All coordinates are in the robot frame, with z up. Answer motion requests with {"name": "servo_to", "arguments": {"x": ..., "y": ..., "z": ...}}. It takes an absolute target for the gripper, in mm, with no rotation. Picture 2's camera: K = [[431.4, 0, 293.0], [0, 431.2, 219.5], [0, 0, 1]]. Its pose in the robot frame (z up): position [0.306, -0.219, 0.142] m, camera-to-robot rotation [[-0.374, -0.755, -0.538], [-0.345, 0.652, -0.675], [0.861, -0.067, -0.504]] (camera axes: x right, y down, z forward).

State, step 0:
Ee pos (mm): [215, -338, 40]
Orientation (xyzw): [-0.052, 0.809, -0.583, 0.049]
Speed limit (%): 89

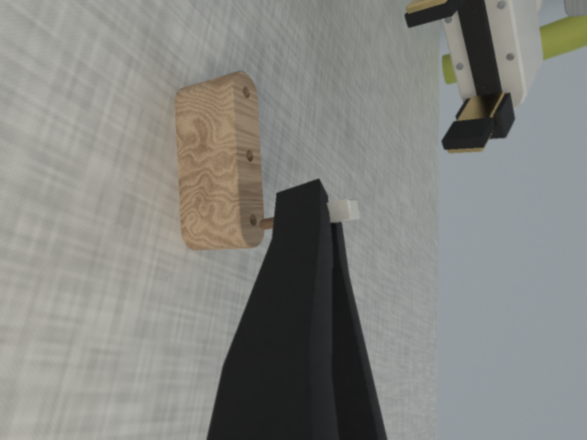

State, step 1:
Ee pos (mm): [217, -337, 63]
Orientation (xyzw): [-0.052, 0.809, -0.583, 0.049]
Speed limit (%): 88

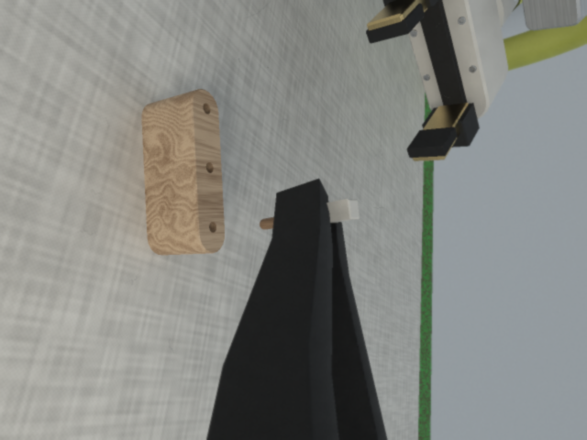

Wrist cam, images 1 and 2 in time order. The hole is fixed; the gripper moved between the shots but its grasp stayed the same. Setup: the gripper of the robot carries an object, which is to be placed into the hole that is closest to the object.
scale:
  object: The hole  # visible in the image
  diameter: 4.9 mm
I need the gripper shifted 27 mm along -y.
{"name": "servo_to", "arguments": {"x": 217, "y": -364, "z": 63}}
